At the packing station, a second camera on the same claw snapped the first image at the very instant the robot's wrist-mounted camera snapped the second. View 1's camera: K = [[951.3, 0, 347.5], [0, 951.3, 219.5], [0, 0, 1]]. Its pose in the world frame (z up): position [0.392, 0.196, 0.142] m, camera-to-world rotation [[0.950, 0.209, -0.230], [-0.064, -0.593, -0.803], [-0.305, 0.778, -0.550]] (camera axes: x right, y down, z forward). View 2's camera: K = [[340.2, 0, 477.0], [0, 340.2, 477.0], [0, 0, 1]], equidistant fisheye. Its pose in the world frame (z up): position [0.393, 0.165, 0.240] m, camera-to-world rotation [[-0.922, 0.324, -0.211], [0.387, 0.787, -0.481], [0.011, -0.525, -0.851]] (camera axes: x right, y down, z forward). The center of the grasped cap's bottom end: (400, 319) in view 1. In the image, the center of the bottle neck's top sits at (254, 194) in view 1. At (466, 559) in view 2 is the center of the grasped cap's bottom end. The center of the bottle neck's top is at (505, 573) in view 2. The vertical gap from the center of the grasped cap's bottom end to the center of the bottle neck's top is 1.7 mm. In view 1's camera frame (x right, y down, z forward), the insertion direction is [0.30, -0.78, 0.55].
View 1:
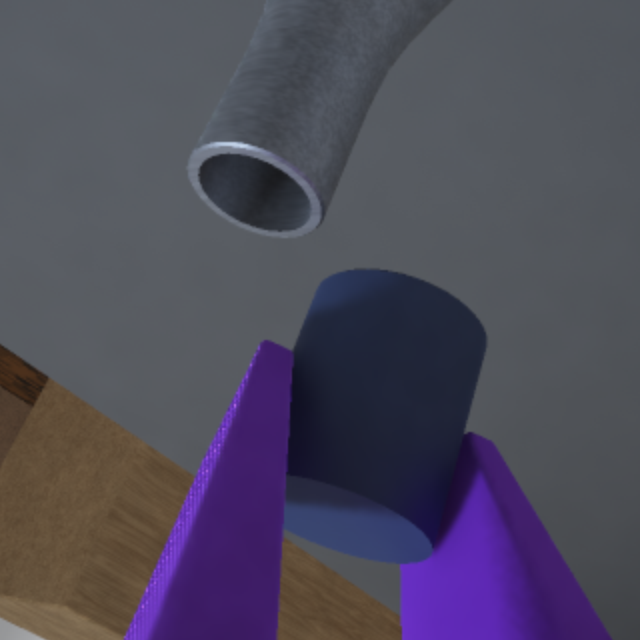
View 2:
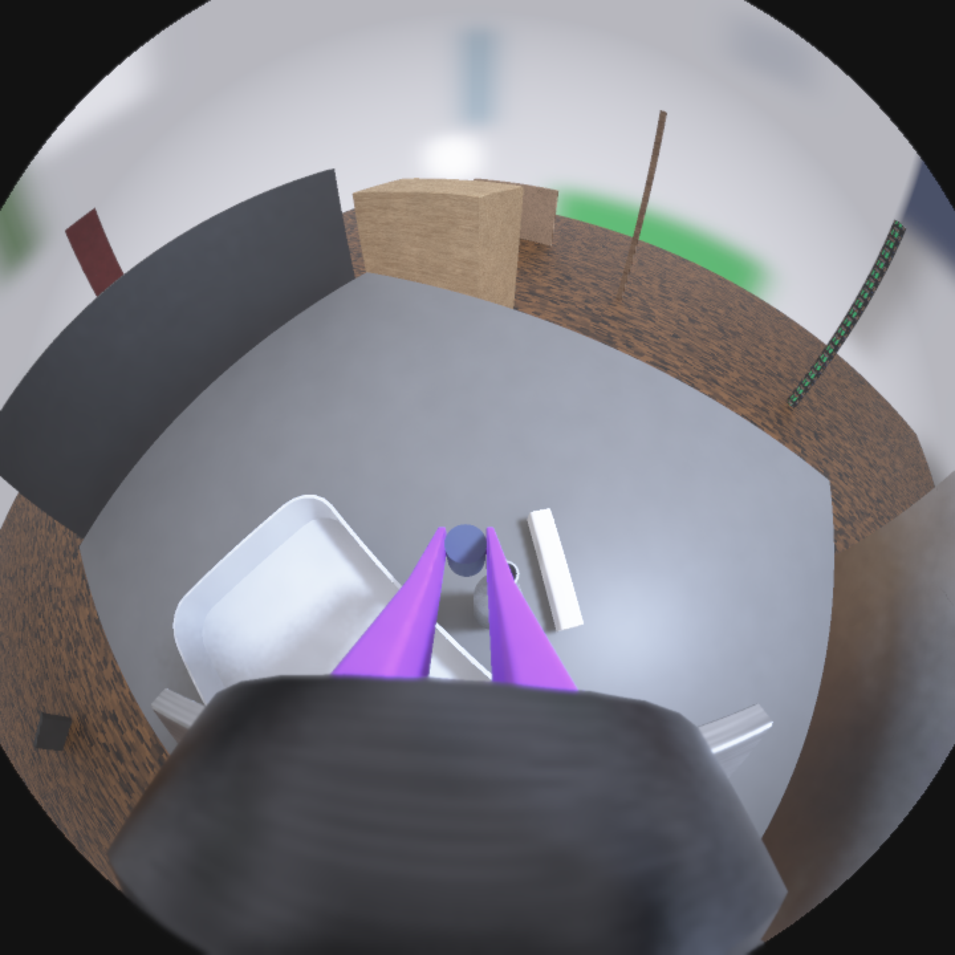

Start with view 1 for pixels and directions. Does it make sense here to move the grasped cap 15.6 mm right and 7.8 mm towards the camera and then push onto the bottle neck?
No. That move goes the wrong way. Move the grasped cap 15.6 mm left and 7.8 mm towards the camera. Then slide it straight on.
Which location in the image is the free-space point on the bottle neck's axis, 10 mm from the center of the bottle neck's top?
(208, 292)
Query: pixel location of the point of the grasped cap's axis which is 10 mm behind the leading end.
(367, 419)
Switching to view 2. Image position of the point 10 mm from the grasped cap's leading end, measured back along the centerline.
(465, 551)
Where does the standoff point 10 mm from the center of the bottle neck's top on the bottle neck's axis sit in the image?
(507, 566)
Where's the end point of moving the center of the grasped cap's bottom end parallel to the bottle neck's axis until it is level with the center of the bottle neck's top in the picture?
(466, 560)
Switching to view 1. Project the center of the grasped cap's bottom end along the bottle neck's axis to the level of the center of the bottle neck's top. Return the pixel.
(405, 304)
